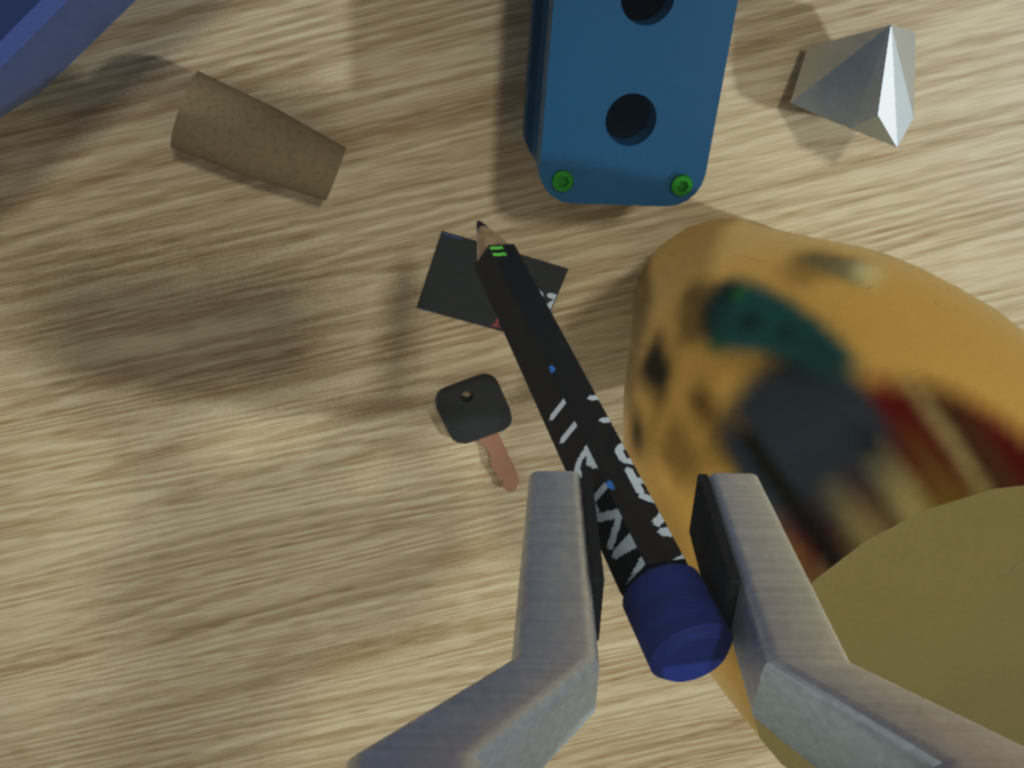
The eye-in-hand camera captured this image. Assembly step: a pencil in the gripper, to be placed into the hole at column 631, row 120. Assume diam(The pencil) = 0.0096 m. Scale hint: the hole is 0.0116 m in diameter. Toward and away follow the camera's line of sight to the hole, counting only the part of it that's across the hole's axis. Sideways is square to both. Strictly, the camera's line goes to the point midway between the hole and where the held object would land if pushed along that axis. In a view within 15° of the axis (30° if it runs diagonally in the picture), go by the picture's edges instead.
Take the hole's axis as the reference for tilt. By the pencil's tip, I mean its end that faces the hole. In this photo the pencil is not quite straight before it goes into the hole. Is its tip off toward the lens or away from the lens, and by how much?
Toward the lens, 10°

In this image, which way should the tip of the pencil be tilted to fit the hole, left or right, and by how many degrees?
Right, 5 degrees
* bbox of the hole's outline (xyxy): [605, 93, 656, 145]
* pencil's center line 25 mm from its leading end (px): (510, 287)
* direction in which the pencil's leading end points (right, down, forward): [-0.25, -0.60, 0.76]
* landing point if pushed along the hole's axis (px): (470, 176)
